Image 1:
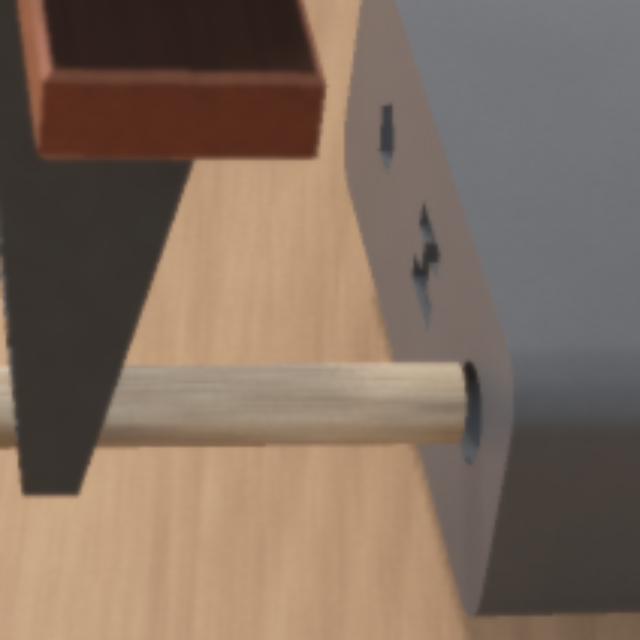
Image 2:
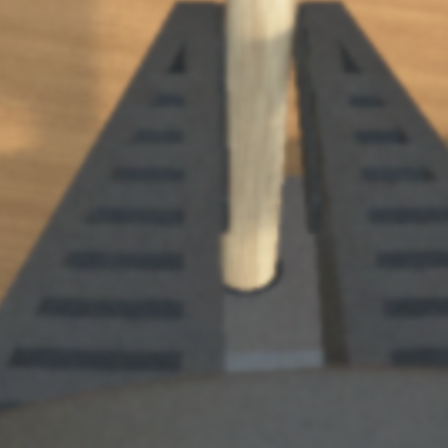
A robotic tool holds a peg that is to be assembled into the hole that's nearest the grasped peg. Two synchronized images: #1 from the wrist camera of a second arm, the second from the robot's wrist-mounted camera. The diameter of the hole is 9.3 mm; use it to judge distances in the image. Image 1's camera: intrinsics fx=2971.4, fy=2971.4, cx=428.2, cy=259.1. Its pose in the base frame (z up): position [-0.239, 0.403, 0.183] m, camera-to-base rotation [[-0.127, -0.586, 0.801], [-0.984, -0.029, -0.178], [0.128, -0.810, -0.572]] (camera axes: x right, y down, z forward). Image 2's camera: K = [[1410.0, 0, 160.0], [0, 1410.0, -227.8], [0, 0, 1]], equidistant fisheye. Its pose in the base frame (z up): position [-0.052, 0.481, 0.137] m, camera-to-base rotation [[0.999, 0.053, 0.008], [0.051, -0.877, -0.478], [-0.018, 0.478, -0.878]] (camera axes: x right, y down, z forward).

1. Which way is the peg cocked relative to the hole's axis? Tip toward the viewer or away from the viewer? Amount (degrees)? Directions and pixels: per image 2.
0.0°

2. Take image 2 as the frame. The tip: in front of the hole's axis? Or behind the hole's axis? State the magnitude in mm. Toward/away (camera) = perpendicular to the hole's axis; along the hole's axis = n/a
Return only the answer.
in front, 1 mm

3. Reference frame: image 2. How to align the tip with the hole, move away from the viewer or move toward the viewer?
away
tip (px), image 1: (456, 403)
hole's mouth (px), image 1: (469, 412)
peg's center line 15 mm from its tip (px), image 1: (288, 405)
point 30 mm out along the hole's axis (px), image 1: (130, 416)
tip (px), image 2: (244, 266)
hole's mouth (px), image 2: (244, 267)
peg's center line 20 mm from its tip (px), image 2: (252, 147)
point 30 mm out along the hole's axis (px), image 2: (255, 82)
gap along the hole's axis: 1 mm
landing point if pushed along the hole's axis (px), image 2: (244, 273)
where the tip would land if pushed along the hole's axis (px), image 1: (471, 403)

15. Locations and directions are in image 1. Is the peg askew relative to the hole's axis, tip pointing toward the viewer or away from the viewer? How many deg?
toward, 0.1°

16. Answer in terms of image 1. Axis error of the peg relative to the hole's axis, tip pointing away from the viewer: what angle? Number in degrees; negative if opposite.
-0.1
